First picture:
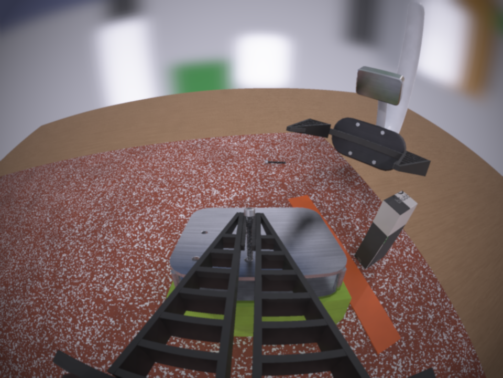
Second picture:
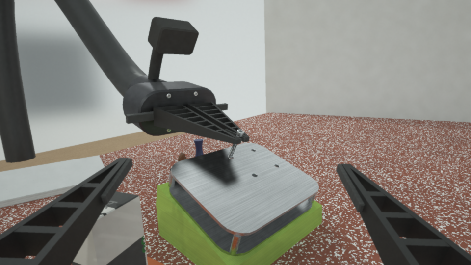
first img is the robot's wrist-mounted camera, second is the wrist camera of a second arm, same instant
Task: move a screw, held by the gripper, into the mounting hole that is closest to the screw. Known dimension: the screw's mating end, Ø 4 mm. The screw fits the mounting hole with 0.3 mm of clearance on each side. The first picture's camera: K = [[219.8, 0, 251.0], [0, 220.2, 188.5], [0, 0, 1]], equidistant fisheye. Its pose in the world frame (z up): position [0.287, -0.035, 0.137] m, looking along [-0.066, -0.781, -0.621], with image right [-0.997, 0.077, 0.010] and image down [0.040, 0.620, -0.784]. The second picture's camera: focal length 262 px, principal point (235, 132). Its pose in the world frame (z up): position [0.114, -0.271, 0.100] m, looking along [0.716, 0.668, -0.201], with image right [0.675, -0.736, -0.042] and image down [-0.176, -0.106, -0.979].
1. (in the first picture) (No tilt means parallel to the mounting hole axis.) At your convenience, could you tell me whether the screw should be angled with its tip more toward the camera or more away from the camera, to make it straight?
Away

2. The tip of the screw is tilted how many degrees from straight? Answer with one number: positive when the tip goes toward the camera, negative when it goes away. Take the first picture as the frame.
+12°

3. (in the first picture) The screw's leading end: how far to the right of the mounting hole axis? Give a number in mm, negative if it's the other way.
0.8
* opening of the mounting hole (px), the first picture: (248, 259)
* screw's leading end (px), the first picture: (249, 259)
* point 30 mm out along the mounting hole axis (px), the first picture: (248, 214)
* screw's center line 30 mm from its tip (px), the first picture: (249, 209)
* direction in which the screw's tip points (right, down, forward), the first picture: [0.01, 0.99, 0.12]
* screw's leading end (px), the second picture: (229, 156)
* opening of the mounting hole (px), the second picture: (230, 157)
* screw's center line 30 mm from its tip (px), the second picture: (240, 131)
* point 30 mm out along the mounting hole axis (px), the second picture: (236, 128)
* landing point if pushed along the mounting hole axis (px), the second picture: (229, 157)
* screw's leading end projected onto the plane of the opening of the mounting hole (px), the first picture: (249, 260)
